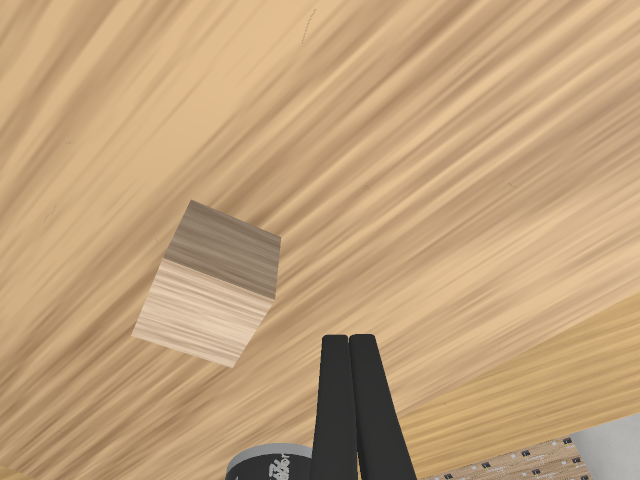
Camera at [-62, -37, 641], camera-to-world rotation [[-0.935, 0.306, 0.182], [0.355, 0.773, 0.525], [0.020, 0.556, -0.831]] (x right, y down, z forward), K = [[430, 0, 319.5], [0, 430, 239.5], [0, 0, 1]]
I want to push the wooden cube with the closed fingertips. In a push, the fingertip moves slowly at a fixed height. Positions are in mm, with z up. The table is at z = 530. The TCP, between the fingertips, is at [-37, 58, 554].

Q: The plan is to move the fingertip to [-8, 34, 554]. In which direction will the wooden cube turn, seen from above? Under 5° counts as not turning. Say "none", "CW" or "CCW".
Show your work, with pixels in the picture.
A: The push goes from [348, 350] to [222, 322].
In the picture, it goes mostly left.
The center of mass is at [211, 283]. Projected to the push's height, it's at [204, 305].
The push's line passes below the center of mass.
Pushing left, below the center of mass, turns it clockwise.
Answer: CW
